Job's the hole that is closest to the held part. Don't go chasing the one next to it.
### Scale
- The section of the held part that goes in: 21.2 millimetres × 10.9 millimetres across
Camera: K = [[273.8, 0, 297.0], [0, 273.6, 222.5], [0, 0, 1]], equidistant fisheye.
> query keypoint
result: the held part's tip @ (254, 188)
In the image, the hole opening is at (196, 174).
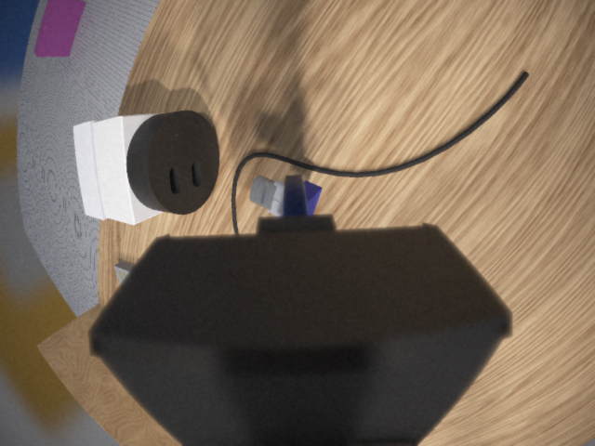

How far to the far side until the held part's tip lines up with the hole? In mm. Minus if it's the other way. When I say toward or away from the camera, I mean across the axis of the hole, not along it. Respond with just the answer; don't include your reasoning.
4

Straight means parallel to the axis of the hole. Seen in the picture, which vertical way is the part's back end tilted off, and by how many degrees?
Down, 18°

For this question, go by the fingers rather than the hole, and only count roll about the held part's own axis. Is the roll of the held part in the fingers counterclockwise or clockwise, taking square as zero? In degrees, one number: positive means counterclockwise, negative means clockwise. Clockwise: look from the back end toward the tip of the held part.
0

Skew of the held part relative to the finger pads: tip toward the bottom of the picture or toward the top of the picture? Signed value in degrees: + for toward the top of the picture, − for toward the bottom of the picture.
19

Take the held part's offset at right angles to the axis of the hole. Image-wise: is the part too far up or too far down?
Too far down

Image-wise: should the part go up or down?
Up

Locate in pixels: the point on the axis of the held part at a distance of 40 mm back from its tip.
(305, 211)

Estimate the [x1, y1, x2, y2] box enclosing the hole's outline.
[191, 161, 201, 186]

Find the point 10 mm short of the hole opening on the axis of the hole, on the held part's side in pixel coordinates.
(205, 174)

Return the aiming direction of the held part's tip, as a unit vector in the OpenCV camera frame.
[-0.88, -0.43, 0.21]

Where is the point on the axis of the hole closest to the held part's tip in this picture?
(258, 178)

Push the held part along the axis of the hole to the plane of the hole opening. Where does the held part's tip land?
(192, 182)
